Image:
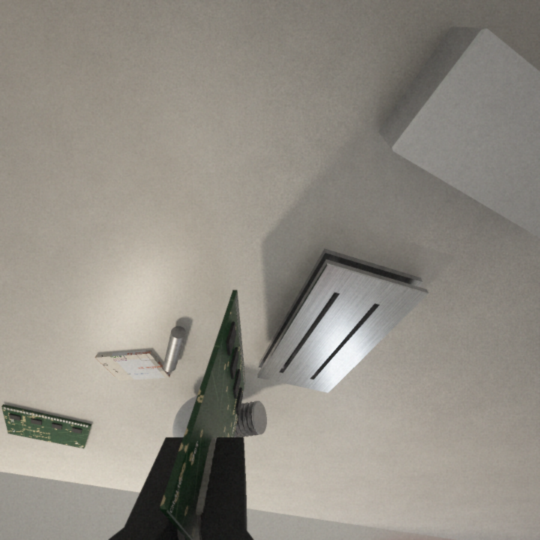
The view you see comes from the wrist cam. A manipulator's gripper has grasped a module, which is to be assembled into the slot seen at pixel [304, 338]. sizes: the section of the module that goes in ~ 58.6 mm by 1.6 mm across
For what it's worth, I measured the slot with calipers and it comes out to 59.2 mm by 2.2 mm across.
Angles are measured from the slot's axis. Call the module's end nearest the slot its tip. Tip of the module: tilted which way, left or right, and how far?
5° to the right

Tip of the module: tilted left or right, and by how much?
Right by 5°
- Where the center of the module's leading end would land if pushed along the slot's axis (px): (241, 334)
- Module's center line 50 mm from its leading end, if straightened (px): (218, 491)
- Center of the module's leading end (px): (240, 341)
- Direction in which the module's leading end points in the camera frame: [0.13, -0.62, 0.77]
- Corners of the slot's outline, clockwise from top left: (333, 292), (339, 294), (283, 372), (279, 371)
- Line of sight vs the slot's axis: 55 degrees

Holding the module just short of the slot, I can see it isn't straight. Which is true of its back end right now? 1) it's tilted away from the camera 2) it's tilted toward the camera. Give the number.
2

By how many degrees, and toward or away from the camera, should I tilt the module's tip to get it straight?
2 degrees, toward the camera.

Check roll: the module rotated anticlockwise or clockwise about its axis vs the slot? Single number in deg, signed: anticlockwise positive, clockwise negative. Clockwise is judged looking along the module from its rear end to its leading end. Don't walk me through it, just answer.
18

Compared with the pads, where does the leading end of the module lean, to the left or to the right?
Right
